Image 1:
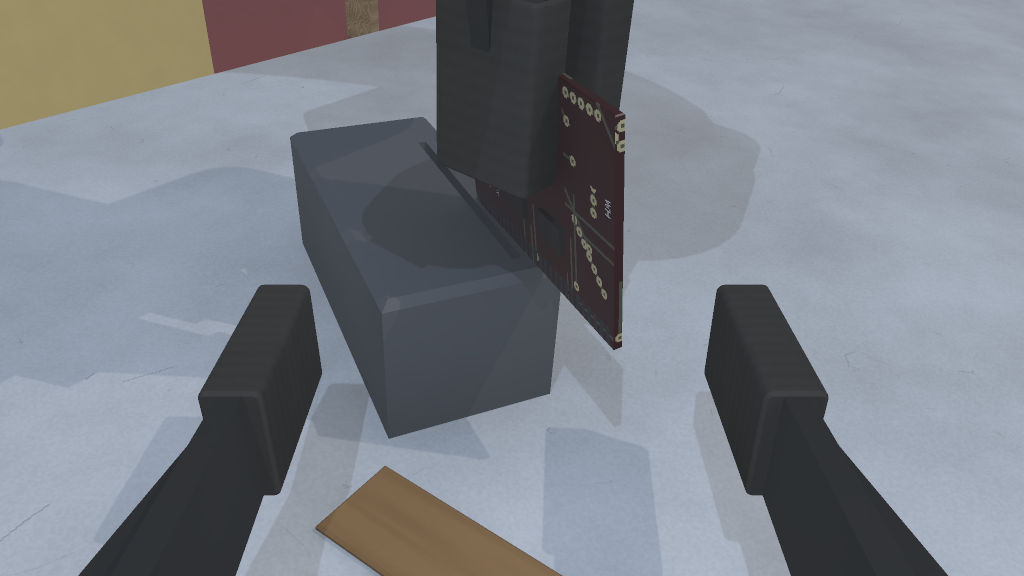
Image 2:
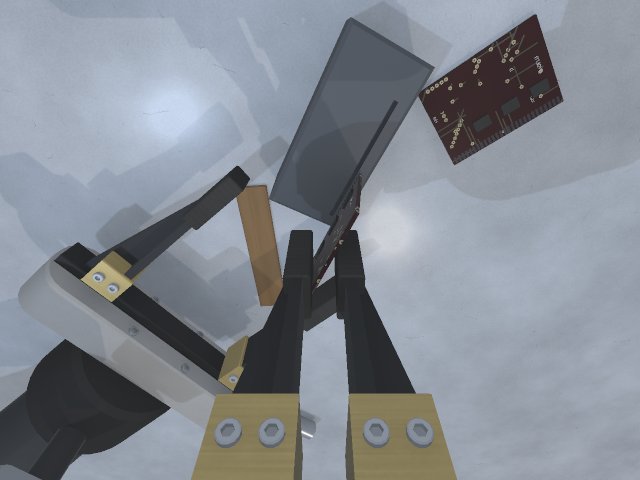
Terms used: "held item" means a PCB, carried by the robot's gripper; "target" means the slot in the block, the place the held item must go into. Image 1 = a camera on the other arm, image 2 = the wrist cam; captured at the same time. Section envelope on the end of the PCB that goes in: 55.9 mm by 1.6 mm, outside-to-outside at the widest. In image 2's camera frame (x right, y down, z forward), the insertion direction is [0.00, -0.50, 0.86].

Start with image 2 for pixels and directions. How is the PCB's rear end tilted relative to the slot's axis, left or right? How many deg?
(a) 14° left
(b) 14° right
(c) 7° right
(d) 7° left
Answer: d
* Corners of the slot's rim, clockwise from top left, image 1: [418, 143], [426, 142], [520, 255], [511, 257]
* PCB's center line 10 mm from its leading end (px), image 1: [537, 220]
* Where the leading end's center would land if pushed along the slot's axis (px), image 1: [539, 265]
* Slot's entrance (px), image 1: [463, 193]
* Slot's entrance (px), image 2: [360, 163]
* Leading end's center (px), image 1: [540, 264]
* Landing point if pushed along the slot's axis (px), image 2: [332, 224]
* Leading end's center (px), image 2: [332, 224]

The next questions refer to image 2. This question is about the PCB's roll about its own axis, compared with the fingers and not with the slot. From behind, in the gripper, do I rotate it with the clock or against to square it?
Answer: against

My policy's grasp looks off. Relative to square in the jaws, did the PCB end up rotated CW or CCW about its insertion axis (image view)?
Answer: CW

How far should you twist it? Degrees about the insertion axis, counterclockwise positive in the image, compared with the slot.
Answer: -2

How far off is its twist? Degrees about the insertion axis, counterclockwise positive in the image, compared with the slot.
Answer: +2

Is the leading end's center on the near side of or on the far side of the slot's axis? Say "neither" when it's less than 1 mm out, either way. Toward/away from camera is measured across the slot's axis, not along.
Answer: Far side

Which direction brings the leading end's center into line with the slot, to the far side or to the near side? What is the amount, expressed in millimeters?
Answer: 27.9 mm to the near side
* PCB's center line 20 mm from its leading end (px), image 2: [328, 245]
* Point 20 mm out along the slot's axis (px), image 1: [465, 107]
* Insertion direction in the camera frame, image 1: [-0.05, 0.82, 0.57]

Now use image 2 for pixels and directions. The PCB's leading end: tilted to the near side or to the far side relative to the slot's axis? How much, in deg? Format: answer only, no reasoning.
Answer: 5° to the far side

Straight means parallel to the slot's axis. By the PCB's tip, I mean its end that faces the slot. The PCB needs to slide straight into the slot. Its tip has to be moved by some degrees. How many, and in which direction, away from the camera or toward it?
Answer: 5 degrees, toward the camera.
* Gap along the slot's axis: 0.3 mm
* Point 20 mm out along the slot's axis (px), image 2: [365, 180]

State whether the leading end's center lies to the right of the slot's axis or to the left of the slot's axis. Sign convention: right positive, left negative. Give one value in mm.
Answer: -16.1

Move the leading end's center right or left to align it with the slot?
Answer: Right
